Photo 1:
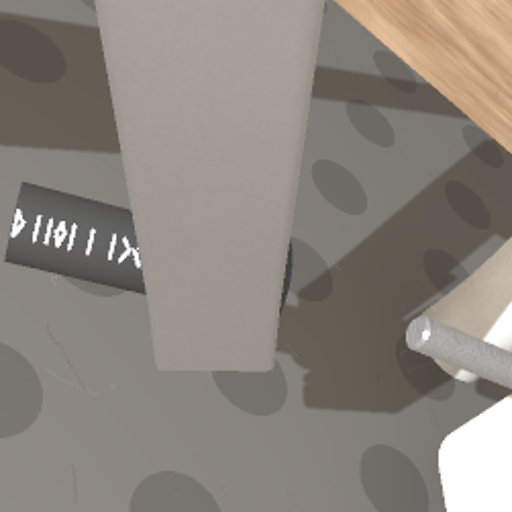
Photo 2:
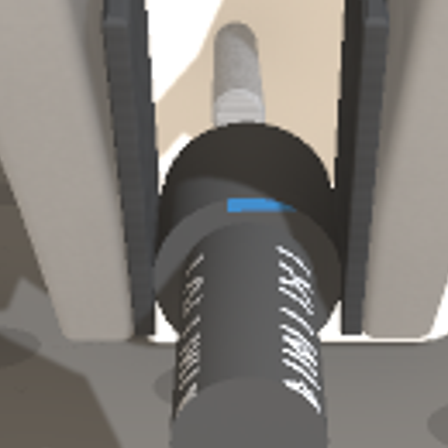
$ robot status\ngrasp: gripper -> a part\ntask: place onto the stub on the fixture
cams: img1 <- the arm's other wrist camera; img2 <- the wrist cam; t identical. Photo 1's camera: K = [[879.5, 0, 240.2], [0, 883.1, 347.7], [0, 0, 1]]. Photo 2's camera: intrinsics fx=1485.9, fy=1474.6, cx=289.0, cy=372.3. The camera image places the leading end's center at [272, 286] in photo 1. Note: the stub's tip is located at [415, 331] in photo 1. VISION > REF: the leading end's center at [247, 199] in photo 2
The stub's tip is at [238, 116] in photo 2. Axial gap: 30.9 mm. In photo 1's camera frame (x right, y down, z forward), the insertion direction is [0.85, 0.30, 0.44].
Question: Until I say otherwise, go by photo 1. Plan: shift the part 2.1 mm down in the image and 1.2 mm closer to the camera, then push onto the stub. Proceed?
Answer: Not yet. That move goes the wrong way. Tilt the part's tail end 8° up in the image and 8° closer to the camera, pivoting on its leading end. Move the part 2.1 mm up in the image and 1.2 mm closer to the camera. Then push it straight on.
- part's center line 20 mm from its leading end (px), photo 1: [162, 258]
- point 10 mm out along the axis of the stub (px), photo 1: [373, 314]
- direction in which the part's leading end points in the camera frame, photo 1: [0.93, 0.21, 0.29]
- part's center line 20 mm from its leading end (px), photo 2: [247, 292]
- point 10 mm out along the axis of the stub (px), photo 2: [239, 134]
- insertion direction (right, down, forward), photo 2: [-0.04, -0.38, 0.93]
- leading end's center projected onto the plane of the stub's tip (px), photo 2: [243, 134]
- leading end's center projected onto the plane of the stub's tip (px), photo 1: [407, 340]

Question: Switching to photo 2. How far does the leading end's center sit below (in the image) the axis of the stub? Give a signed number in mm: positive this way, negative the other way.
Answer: 2.3
